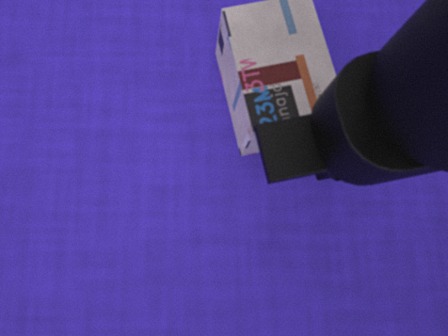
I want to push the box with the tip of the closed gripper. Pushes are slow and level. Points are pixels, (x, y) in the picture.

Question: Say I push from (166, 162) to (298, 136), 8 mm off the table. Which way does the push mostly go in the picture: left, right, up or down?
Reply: right

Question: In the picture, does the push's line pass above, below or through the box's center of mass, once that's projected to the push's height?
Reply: Below it

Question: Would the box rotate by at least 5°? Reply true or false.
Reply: true
